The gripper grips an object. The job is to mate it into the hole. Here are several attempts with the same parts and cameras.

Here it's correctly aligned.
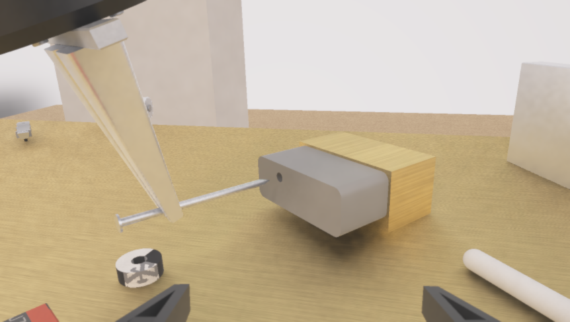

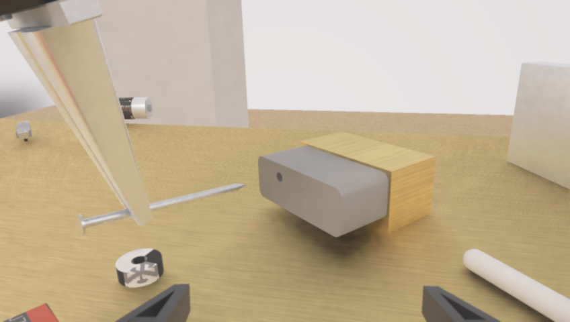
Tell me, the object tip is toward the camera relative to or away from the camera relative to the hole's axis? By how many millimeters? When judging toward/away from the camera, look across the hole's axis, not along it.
toward, 0.4 mm

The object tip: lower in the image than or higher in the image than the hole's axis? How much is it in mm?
higher, 1.0 mm

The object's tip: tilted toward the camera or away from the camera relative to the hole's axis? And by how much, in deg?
away, 5 deg
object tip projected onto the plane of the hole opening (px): (279, 175)
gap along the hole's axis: 21.6 mm

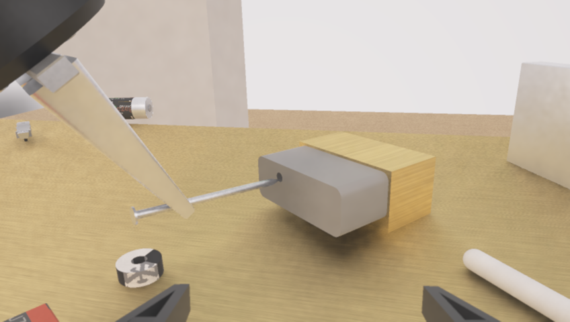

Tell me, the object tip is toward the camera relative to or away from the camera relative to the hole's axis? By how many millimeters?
away, 0.5 mm

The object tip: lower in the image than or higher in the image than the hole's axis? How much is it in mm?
lower, 1.4 mm

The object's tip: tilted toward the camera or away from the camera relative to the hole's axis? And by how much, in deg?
away, 1 deg
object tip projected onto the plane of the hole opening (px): (279, 179)
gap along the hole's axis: 0.2 mm

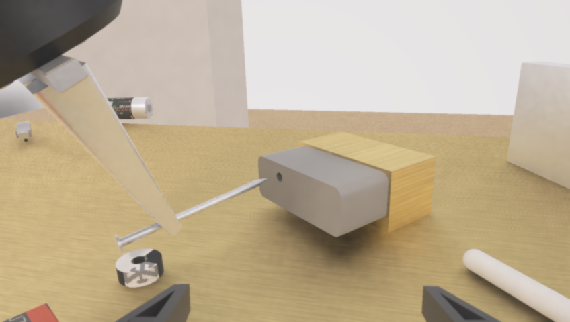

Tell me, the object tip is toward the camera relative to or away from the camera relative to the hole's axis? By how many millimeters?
toward, 2.2 mm

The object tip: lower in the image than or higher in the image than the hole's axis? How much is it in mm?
higher, 1.0 mm

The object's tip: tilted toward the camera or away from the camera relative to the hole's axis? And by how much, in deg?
toward, 3 deg
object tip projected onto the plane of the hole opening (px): (281, 174)
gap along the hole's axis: 9.2 mm

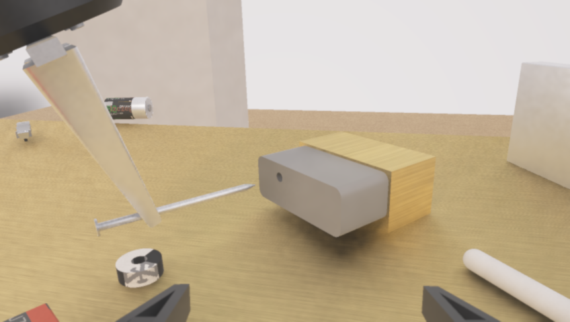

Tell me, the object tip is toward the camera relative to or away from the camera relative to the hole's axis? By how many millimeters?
away, 3.1 mm

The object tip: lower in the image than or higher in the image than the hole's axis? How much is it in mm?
lower, 0.3 mm

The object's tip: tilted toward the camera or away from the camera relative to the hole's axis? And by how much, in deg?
toward, 6 deg
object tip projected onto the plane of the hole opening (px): (276, 178)
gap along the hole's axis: 14.1 mm

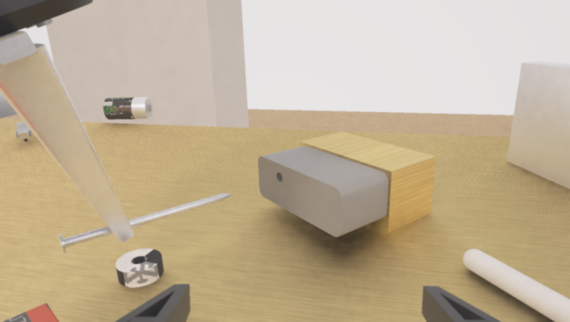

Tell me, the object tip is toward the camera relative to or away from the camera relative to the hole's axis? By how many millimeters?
away, 2.6 mm

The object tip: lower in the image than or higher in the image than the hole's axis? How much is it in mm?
lower, 1.7 mm

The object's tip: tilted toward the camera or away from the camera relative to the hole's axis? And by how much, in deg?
0 deg
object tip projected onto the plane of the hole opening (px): (278, 180)
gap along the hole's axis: 28.8 mm

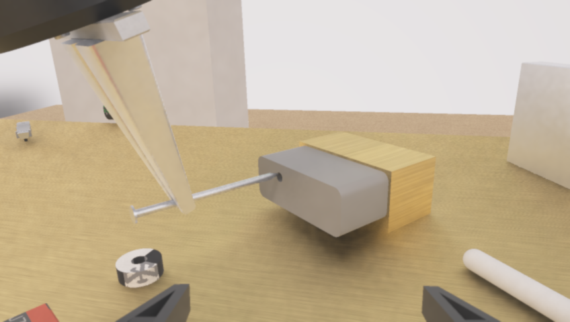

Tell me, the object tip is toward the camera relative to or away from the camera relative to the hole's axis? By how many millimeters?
toward, 0.4 mm

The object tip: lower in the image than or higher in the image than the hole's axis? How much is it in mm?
higher, 1.9 mm

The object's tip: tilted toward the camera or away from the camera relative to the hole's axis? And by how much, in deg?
0 deg
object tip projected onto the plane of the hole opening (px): (279, 173)
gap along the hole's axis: 0.1 mm

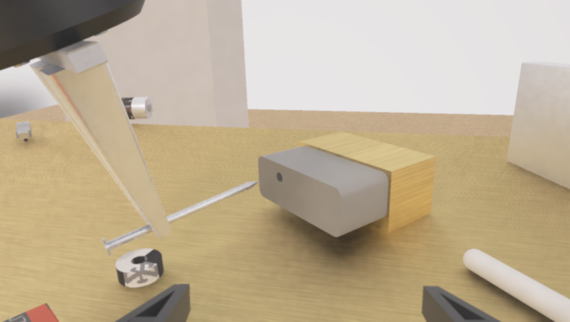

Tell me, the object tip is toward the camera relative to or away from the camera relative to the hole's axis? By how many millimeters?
toward, 0.7 mm

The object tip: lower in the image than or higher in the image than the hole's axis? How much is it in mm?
higher, 1.0 mm

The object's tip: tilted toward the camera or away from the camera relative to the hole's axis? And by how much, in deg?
toward, 3 deg
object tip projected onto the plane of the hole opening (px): (279, 175)
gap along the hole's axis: 14.0 mm
